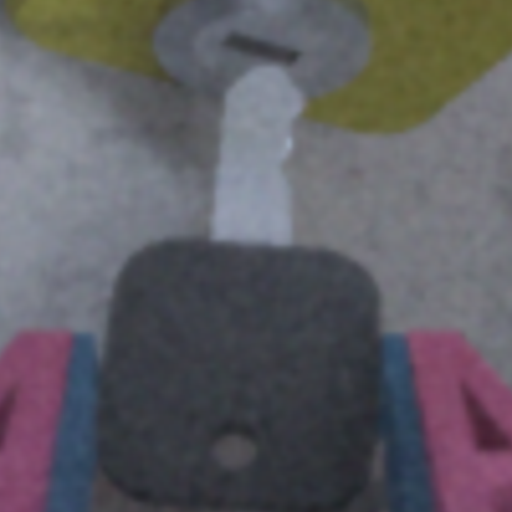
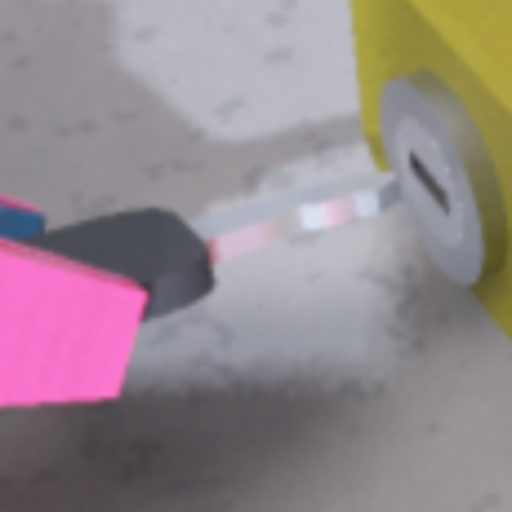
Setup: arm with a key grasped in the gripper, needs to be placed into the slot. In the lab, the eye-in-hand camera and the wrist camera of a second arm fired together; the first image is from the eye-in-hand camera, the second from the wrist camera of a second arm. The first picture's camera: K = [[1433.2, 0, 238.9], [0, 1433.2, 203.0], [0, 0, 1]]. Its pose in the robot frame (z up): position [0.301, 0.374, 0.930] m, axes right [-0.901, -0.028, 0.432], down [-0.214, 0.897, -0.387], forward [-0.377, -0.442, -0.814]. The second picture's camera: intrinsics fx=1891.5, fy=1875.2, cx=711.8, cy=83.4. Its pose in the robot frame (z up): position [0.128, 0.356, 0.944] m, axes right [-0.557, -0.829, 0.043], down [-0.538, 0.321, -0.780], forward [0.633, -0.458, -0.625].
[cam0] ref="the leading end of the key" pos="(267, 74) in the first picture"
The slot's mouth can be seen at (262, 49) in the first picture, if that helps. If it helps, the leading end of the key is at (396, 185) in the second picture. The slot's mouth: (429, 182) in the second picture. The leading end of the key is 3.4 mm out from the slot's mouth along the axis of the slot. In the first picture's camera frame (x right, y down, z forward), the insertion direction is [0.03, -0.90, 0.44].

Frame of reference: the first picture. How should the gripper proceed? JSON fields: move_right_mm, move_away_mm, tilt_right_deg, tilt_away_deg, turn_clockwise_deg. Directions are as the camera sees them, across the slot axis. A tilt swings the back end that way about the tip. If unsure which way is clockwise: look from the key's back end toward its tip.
{"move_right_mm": -0.6, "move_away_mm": 1.1, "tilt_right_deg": 3, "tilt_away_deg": 4, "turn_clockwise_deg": 26}

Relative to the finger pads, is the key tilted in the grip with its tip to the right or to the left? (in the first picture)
right

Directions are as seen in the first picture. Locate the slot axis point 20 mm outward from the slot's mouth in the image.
(257, 237)

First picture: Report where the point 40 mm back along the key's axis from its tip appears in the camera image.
(231, 479)

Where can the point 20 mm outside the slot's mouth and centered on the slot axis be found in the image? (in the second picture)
(228, 258)

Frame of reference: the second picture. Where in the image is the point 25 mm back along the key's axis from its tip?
(127, 264)

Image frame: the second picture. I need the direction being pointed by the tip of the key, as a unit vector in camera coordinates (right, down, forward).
[0.87, -0.25, 0.43]

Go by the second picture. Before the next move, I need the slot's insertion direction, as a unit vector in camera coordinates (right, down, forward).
[0.83, -0.32, 0.46]

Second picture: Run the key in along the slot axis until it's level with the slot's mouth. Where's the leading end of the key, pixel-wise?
(429, 173)

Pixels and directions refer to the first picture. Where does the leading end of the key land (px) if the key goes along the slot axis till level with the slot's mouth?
(268, 43)
